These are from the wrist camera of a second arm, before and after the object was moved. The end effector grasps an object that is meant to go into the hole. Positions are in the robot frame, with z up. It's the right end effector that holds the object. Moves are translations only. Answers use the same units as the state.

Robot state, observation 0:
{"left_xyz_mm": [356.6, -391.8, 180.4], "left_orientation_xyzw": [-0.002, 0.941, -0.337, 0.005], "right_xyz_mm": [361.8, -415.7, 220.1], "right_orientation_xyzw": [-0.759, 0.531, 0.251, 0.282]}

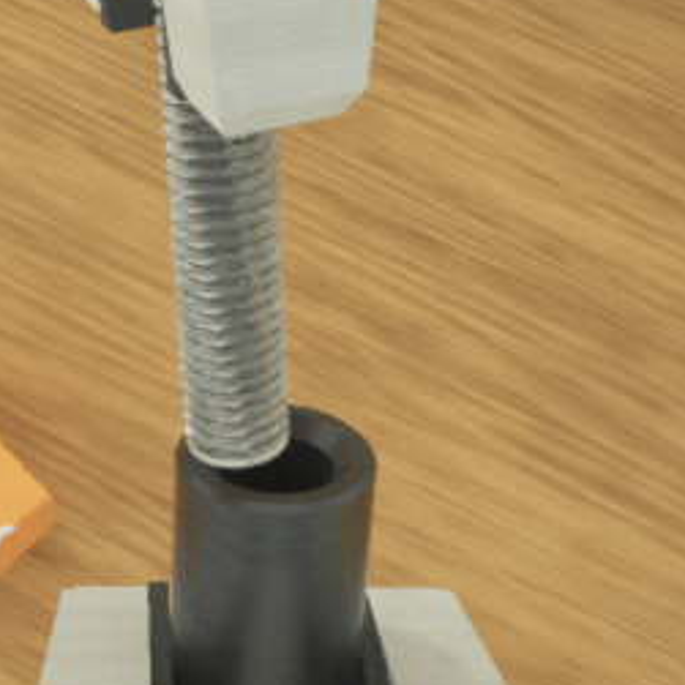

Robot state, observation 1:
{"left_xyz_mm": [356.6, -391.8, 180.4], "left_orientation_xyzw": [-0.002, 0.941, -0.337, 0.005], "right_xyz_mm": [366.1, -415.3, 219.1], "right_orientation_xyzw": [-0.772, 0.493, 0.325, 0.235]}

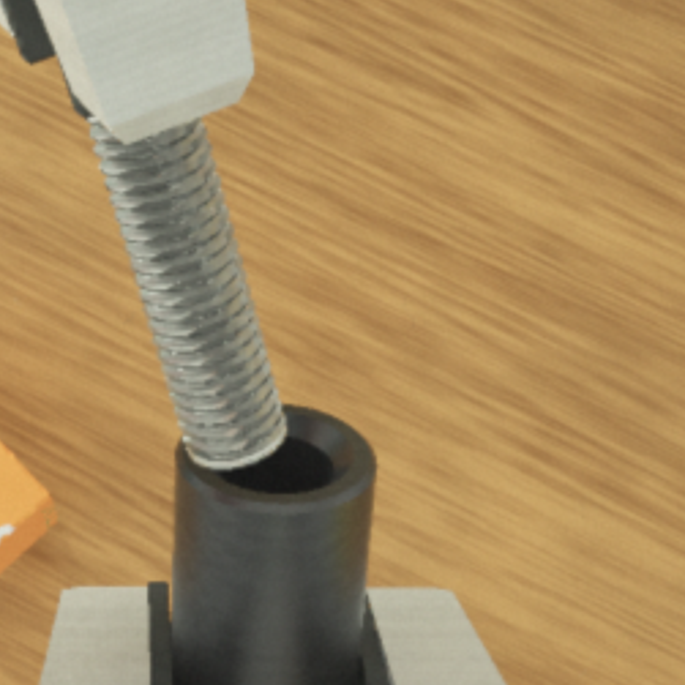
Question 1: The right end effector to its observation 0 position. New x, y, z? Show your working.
Now at [366.1, -415.3, 219.1]
Move by [-4.3, -0.4, 1.0]
x: 366.1 - 4.3 = 361.8
y: -415.3 - 0.4 = -415.7
z: 219.1 + 1.0 = 220.1
So: [361.8, -415.7, 220.1]

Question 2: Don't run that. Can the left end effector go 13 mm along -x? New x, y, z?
[343.6, -391.8, 180.4]
